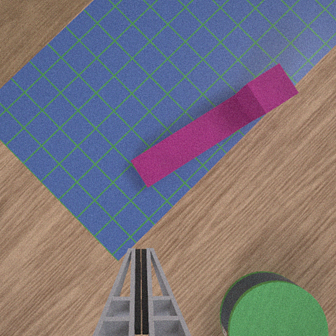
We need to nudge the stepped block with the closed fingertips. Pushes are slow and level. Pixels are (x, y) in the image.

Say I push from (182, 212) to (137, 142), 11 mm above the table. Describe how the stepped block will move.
It slides, and turns clockwise by about 25° (seen from above).
